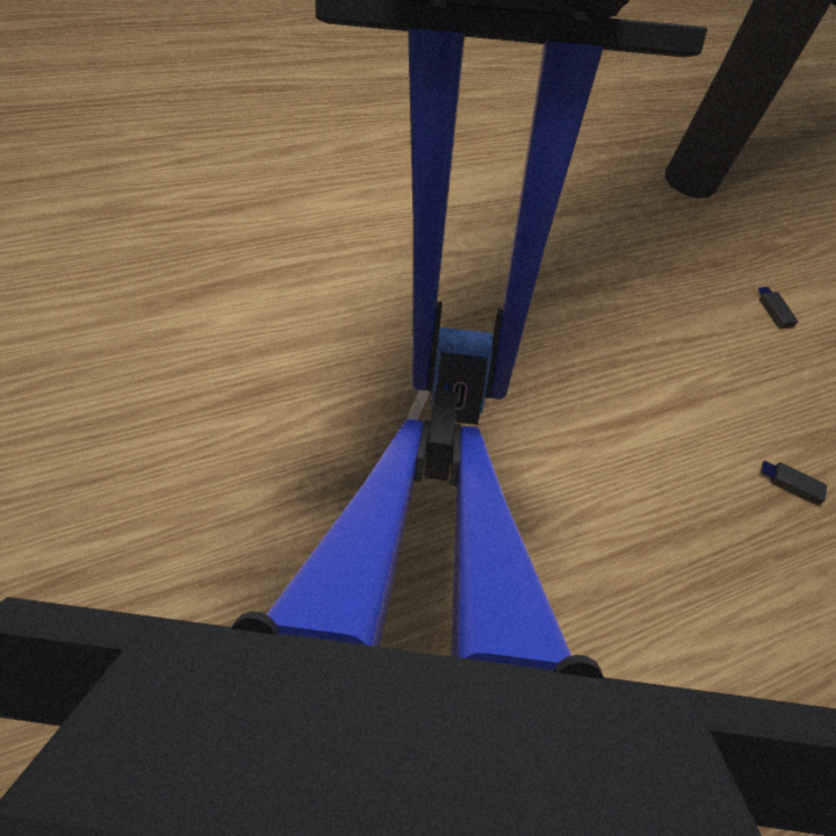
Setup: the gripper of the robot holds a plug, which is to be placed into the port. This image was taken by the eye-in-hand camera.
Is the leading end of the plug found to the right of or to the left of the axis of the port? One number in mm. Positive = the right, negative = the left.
-4.1
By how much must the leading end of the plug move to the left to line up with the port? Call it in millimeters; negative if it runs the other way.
-4.1
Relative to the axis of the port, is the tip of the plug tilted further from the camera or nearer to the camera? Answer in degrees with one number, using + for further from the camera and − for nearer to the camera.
0
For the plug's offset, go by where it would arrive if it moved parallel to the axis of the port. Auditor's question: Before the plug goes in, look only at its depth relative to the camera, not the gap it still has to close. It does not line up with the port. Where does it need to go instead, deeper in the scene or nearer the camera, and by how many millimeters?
Deeper in the scene, 4.4 mm
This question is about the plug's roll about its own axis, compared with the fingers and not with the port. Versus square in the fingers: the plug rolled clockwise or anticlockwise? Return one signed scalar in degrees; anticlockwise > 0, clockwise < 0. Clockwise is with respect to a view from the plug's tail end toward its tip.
0
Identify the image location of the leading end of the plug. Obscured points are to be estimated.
(445, 394)
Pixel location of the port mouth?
(459, 395)
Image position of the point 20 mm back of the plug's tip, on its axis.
(441, 432)
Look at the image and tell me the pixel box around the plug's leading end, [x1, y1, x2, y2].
[440, 382, 451, 405]
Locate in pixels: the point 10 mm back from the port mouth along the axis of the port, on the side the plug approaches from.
(457, 413)
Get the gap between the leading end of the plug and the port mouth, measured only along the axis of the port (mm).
7.1 mm
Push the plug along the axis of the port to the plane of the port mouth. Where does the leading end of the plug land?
(447, 382)
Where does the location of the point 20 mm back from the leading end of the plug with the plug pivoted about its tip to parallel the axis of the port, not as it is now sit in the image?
(441, 432)
